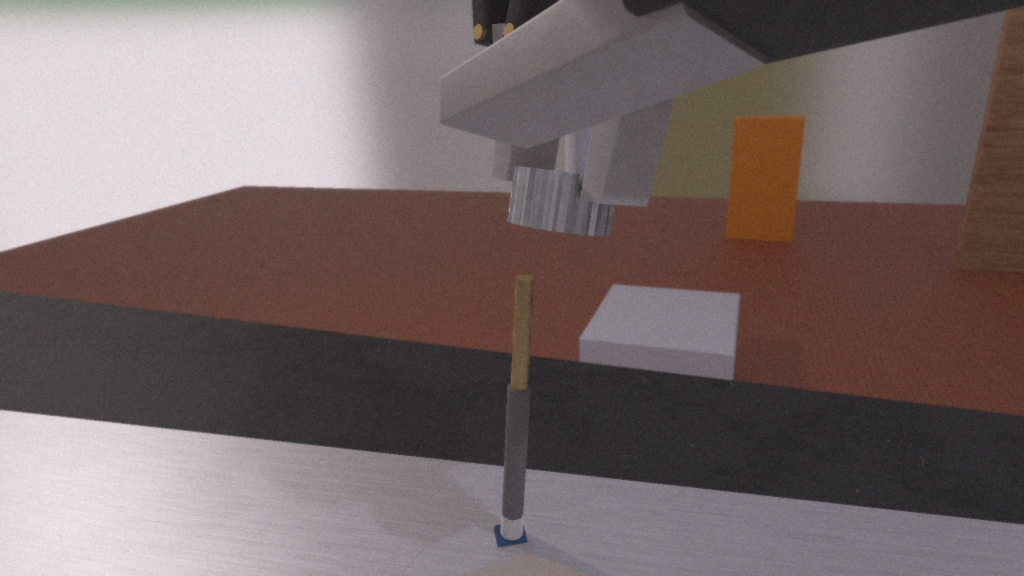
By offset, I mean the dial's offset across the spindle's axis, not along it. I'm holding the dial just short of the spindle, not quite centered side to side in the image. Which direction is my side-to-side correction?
Leftward.
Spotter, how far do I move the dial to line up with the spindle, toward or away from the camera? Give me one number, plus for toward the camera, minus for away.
-19.3 mm
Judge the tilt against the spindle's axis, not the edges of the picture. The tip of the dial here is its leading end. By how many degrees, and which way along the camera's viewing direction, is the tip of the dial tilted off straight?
10° toward the camera
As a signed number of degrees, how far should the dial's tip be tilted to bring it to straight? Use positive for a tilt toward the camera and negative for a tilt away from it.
-10°
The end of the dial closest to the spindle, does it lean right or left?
It leans left.
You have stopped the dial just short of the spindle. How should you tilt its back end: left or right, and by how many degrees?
Left, 5°
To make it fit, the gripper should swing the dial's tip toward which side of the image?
Right
